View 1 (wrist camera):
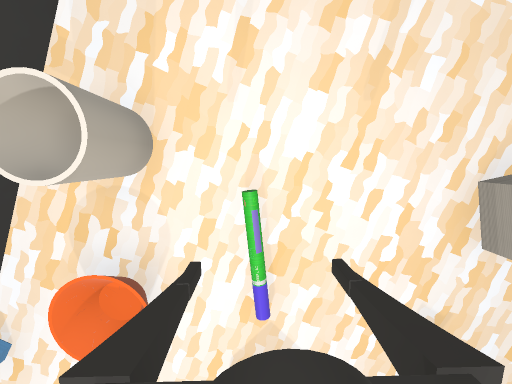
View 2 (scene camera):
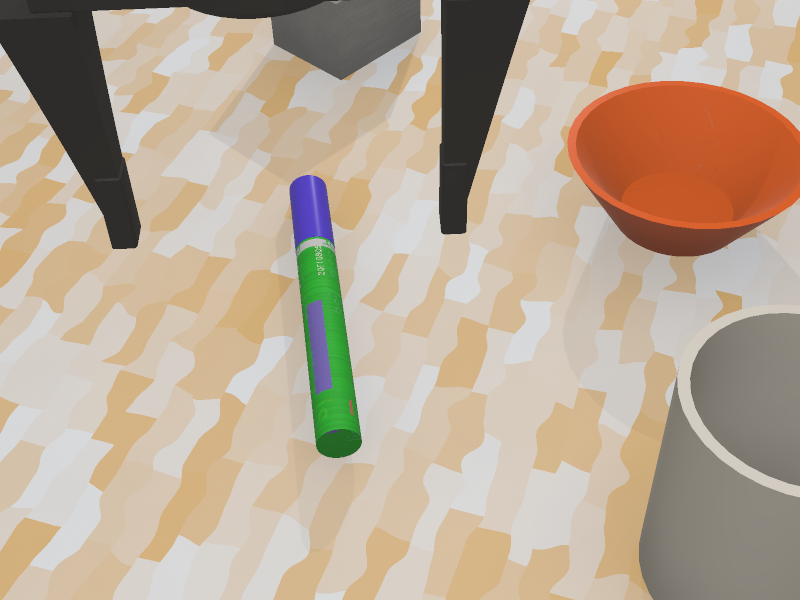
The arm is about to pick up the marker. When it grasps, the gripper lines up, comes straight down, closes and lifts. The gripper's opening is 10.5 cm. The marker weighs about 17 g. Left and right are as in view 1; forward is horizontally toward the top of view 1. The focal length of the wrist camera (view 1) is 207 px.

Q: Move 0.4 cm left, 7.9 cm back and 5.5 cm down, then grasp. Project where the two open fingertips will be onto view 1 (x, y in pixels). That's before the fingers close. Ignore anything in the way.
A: (212, 309) and (306, 307)

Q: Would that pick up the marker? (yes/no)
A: yes

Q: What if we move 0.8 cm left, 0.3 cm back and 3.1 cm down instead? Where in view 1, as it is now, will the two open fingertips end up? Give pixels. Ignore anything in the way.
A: (200, 254) and (310, 252)

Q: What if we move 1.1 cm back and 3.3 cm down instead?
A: (210, 261) and (318, 259)
